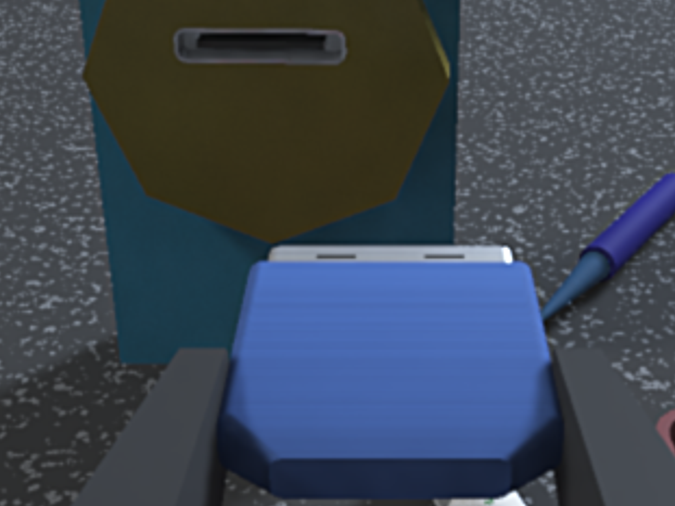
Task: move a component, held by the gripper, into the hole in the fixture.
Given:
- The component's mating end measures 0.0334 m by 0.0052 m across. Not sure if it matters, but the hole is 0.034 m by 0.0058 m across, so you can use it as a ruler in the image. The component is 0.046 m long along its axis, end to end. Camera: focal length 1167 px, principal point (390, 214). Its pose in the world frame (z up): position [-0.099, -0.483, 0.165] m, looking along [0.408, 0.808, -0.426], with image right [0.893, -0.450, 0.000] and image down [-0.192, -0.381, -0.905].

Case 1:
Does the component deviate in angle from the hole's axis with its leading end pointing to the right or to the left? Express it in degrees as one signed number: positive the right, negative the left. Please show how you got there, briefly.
Leading end at (390, 262)
30 mm back along its center line: (390, 387)
If it were straight, that would be at (381, 383)
The difference has a component of 9.9 px to the right
At about 8.59 px/mm, that's 9.9 / 8.59 = 1.2 mm
Its tail end leans asin(1.2 / 30) = 2° that way, so its leading end points to the left
Answer: -2

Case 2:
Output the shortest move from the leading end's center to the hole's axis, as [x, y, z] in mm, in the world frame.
[-26.2, 14.4, 3.9]

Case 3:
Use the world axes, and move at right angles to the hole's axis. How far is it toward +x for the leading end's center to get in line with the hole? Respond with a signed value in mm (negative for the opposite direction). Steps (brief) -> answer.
Move to the right ≈ -29.9 mm, along [0.85, -0.46, -0.26]
Move further from the camera ≈ 4.1 mm, along [-0.23, 0.13, -0.97]
x: -29.9 × 0.85 + 4.1 × -0.23 = -26.4 mm
Answer: -26.4

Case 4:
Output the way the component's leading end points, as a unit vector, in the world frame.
[0.45, 0.89, 0.02]

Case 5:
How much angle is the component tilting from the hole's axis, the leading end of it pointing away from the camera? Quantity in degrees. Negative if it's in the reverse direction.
-1

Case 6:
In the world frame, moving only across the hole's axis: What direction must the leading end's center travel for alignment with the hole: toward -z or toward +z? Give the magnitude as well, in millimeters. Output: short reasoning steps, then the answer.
Move to the right ≈ -29.9 mm, along [0.85, -0.46, -0.26]
Move further from the camera ≈ 4.1 mm, along [-0.23, 0.13, -0.97]
z: -29.9 × -0.26 + 4.1 × -0.97 = 3.8 mm
Answer: 3.8 mm +z

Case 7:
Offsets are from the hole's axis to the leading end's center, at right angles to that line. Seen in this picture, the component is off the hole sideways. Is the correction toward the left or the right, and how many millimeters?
Toward the left, 29.9 mm

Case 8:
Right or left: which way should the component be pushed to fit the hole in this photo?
It should be pushed to the left.
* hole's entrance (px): (259, 46)
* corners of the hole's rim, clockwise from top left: (176, 31), (342, 33), (342, 60), (178, 59)
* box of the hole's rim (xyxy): [176, 31, 342, 60]
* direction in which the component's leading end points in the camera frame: [0.00, -0.44, 0.90]
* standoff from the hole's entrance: 87.7 mm
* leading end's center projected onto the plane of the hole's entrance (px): (404, 65)
